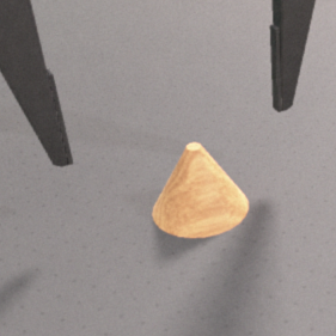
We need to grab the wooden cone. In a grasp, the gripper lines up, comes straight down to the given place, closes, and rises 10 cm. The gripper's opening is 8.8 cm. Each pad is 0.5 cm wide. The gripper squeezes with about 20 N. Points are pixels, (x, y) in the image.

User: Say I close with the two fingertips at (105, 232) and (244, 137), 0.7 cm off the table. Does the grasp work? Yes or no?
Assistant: No
